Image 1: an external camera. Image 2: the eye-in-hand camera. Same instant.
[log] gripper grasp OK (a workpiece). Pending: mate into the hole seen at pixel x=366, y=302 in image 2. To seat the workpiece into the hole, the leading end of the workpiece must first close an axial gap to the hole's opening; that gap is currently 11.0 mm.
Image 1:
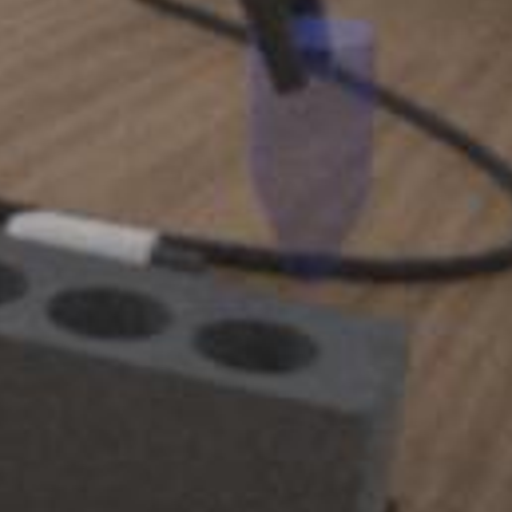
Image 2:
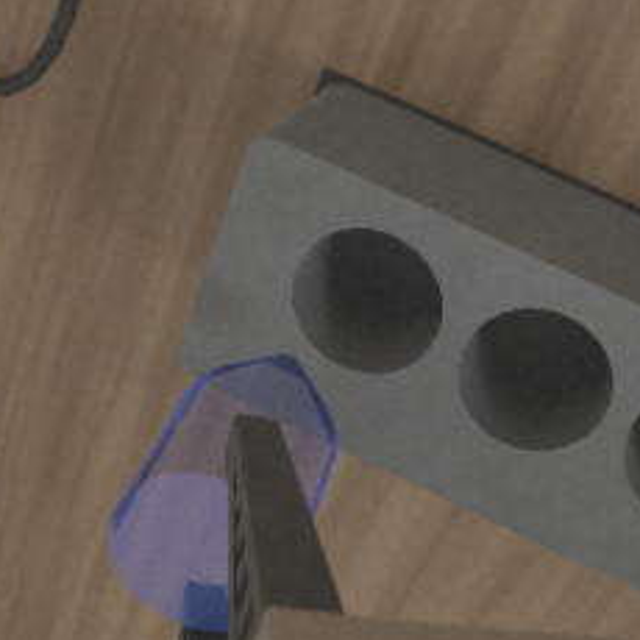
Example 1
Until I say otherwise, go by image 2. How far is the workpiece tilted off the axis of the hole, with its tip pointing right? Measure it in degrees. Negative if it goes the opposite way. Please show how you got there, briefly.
Tip at (284, 370)
50 mm back along its center line: (203, 549)
If it were straight, that would be at (152, 537)
The difference has a component of 50.5 px right
At about 7.66 px/mm, that's 50.5 / 7.66 = 6.6 mm
Its rear end leans asin(6.6 / 50) = 8° that way, so its tip points left
Answer: -8
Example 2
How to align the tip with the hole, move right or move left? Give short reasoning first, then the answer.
Tip at (284, 370), hole at (366, 302)
Gap along the axis ≈ 11.0 mm
Pushed straight in, it lands at (306, 342)
Its miss has a component of 58.6 px left
Scale that way ≈ 5.95 px/mm
Offset = 58.6 / 5.95 = 9.8 mm
Answer: Right
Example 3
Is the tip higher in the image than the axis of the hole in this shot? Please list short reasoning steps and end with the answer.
Tip at (284, 370), hole at (366, 302)
Gap along the axis ≈ 11.0 mm
Pushed straight in, it lands at (306, 342)
Its miss has a component of 48.7 px down in the image
Scale that way ≈ 5.6 px/mm
Offset = 48.7 / 5.6 = 8.7 mm
Answer: No
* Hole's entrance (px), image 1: (256, 345)
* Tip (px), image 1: (311, 280)
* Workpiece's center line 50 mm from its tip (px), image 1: (312, 38)
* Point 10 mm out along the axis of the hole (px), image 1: (263, 298)
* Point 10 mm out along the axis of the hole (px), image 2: (348, 326)
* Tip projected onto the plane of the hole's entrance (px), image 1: (304, 331)
